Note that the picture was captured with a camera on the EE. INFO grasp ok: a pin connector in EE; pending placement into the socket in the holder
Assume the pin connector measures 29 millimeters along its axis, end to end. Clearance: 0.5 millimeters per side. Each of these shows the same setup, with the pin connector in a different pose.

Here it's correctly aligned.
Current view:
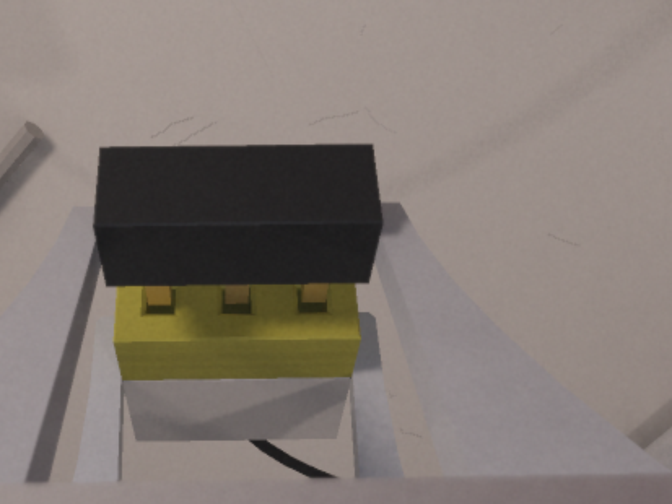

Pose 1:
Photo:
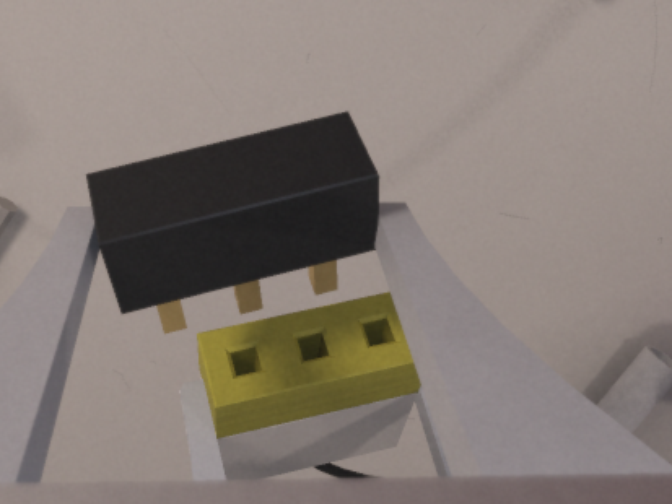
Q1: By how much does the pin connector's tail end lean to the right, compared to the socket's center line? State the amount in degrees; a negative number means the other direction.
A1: -7
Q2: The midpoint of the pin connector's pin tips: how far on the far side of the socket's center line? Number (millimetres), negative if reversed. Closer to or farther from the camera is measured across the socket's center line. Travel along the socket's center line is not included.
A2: -4
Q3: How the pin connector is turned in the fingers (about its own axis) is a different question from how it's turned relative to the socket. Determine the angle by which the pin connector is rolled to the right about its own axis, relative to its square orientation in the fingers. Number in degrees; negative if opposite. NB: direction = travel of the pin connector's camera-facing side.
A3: 12
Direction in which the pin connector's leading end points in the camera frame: [0.10, 0.66, 0.75]

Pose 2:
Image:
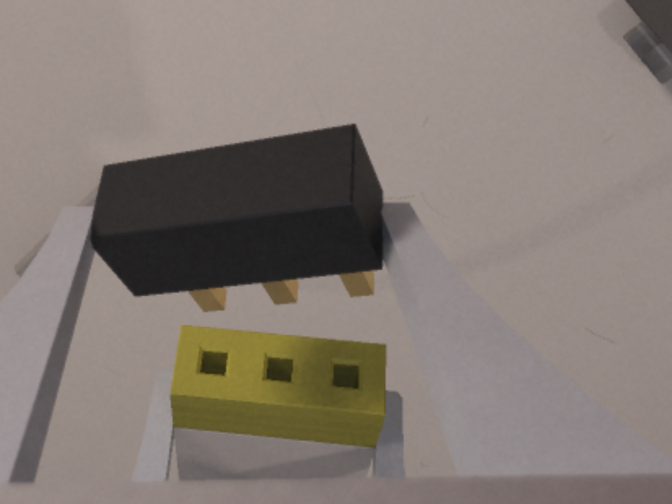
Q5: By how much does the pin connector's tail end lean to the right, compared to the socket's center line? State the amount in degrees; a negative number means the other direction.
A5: -21
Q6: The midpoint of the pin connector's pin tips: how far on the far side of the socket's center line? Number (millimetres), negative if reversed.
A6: -2
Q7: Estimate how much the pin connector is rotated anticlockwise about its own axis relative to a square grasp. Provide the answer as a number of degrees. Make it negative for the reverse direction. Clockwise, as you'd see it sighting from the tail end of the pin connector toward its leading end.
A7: -7
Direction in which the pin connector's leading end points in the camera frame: [0.36, 0.57, 0.74]

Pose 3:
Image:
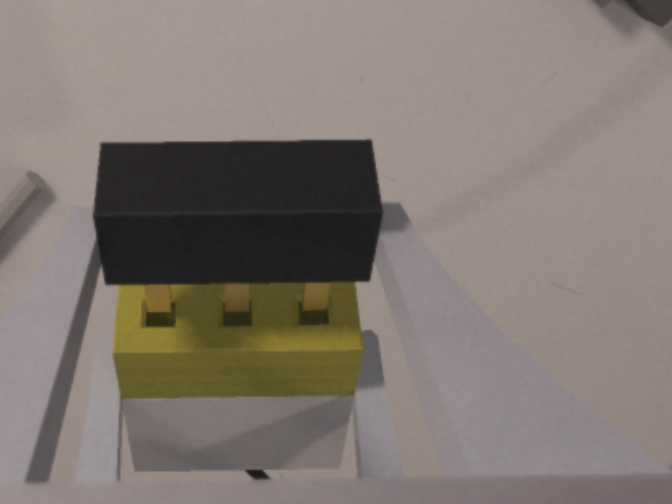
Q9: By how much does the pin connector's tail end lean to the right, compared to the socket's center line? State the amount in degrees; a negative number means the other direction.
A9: 0
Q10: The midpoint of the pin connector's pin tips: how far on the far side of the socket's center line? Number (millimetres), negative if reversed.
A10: 0
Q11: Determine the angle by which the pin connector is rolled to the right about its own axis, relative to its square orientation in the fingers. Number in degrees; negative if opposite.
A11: 0
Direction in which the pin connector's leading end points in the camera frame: [0.00, 0.65, 0.76]

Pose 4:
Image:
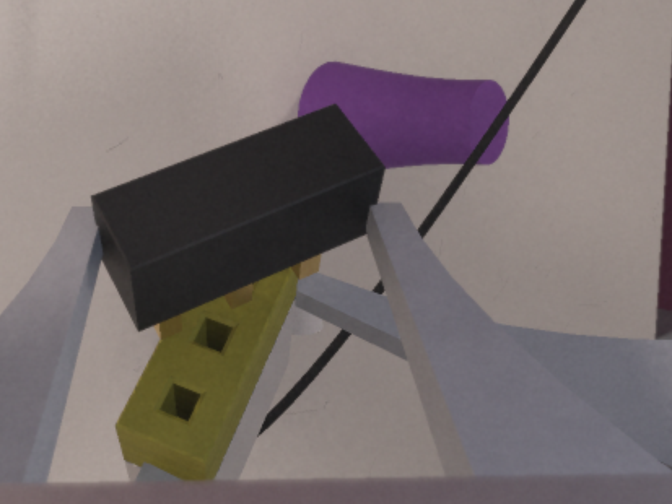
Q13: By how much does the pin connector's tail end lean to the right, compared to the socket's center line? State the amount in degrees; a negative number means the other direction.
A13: 1
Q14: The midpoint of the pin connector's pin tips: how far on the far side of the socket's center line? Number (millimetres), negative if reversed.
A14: 6
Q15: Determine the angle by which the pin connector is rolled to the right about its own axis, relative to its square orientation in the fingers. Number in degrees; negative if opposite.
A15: 26
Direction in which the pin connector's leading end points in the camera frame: [-0.01, 0.60, 0.80]

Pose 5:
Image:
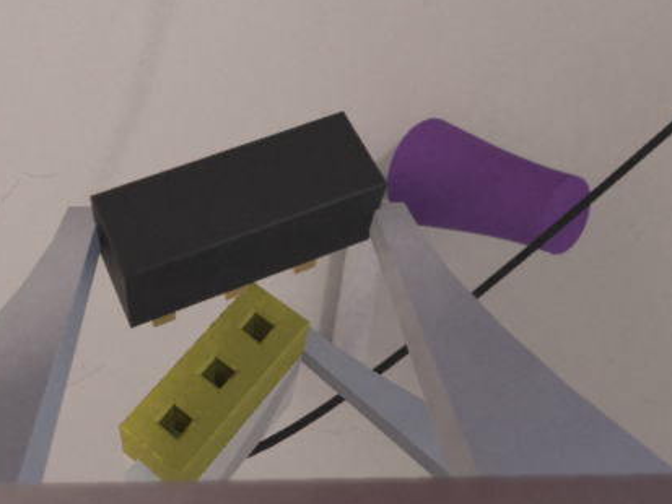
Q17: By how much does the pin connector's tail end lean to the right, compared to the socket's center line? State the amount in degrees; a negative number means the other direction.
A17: 0
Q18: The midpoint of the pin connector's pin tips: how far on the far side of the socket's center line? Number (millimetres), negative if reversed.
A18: 2
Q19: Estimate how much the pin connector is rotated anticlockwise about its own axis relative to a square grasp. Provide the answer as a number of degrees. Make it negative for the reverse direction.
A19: 23
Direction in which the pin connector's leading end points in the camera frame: [-0.04, 0.51, 0.86]

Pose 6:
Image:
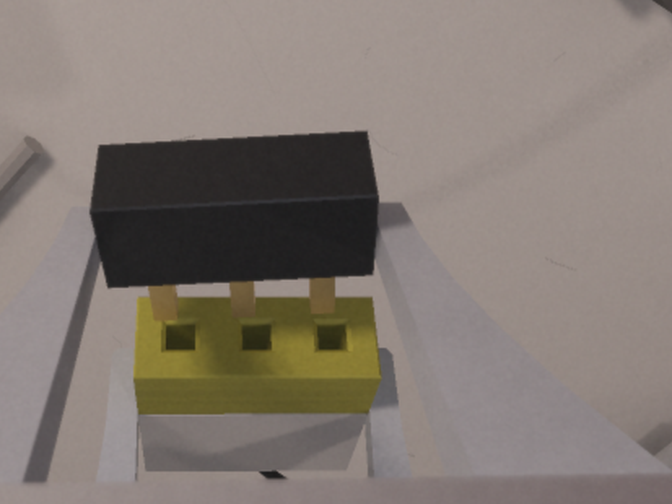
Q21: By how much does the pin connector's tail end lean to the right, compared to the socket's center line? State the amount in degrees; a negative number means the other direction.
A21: -6
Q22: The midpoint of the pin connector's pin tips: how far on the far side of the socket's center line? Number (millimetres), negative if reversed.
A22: 2
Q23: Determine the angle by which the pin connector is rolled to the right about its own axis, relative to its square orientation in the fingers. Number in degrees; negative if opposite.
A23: 0
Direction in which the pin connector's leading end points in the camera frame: [0.06, 0.71, 0.71]

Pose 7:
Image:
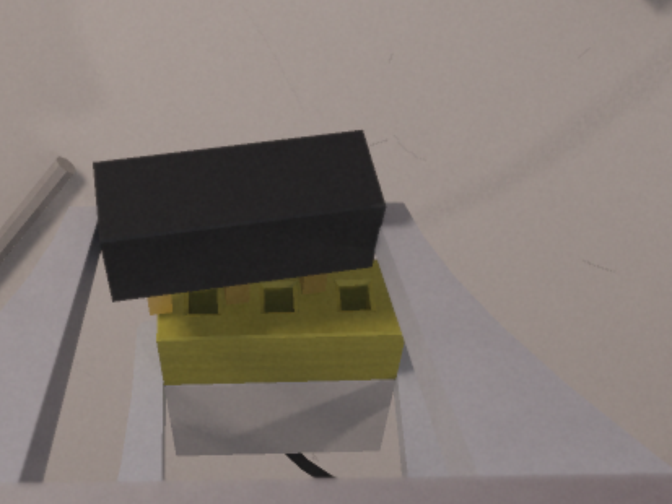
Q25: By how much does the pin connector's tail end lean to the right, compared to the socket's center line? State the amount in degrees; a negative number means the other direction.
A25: 2
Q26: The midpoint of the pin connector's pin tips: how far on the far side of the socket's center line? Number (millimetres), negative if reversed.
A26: 0
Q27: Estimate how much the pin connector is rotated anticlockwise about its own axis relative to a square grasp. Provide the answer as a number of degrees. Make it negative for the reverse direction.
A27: 8
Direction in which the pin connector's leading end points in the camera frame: [0.00, 0.57, 0.82]
